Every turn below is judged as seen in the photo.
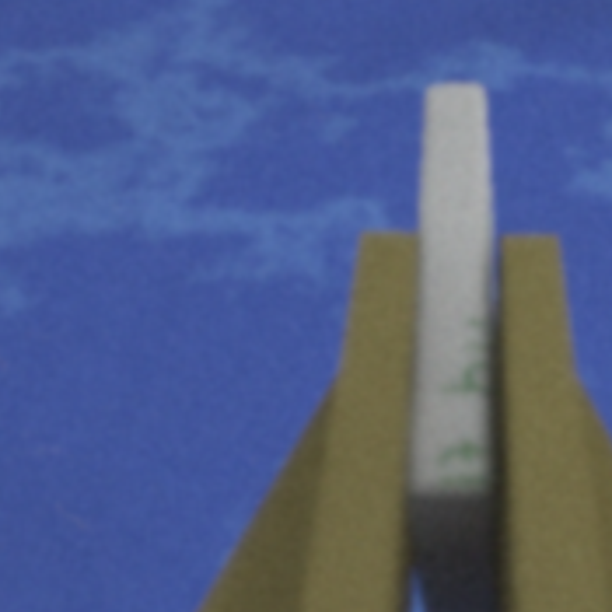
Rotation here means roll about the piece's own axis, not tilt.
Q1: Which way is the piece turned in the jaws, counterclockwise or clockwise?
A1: Counterclockwise
